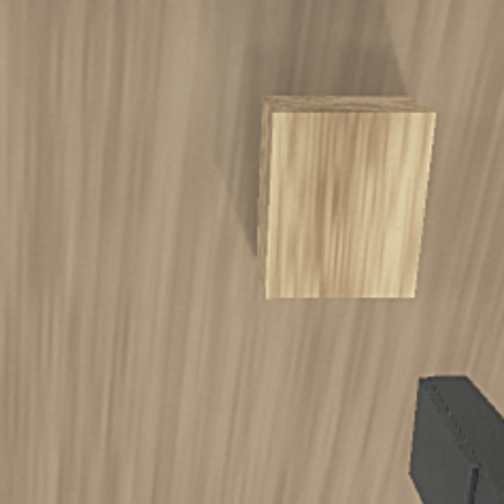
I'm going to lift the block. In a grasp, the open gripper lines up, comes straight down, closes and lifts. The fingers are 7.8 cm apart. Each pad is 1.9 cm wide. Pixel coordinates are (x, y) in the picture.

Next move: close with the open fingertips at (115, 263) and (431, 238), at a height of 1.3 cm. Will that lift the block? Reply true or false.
true
